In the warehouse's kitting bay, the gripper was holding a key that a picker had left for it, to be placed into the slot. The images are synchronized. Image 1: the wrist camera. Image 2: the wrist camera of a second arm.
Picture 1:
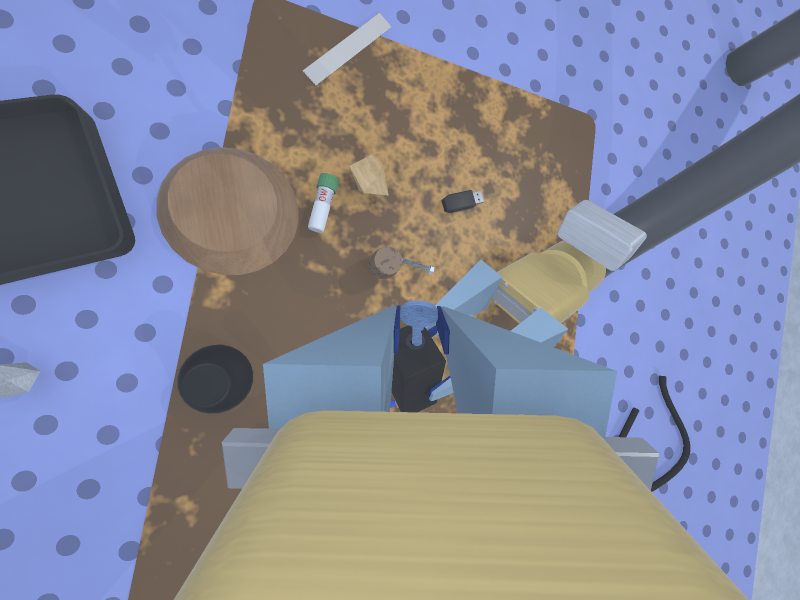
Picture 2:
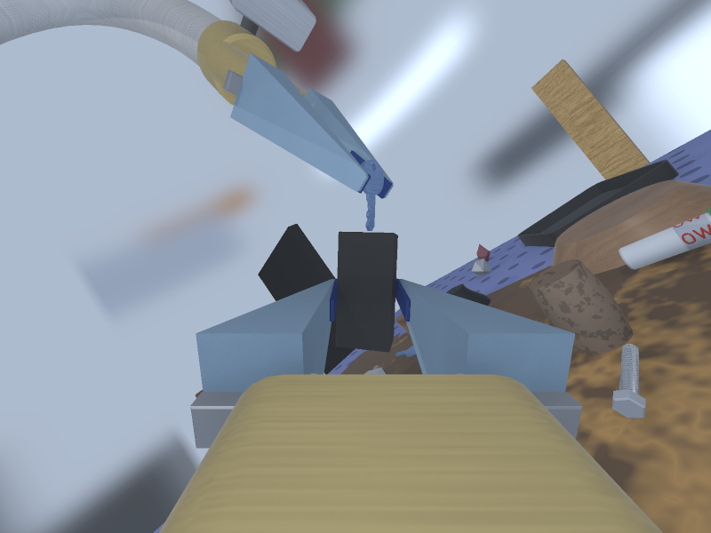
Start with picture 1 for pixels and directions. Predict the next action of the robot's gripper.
Roll the key 30° anticlockwise, as seen from its back end. Shift the key 1.1 mm to the left and 3.1 mm further from the camera. Then guide it straight in.
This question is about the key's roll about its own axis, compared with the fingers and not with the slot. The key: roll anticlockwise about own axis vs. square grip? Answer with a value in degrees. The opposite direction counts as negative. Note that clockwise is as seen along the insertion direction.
-3
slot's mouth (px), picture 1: x=415, y=341
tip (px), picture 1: x=417, y=344
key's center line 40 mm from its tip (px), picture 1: x=419, y=306
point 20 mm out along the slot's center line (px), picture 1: x=416, y=323
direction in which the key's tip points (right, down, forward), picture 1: [0.01, 0.62, 0.79]
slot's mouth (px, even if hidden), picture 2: x=374, y=233
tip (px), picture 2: x=369, y=230
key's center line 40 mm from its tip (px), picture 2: x=372, y=165
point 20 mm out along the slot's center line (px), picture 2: x=375, y=200
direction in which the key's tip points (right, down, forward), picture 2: [-0.03, 1.00, 0.07]
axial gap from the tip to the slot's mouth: 1.3 mm
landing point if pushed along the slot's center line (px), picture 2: x=369, y=233
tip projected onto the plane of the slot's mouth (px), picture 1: x=417, y=345
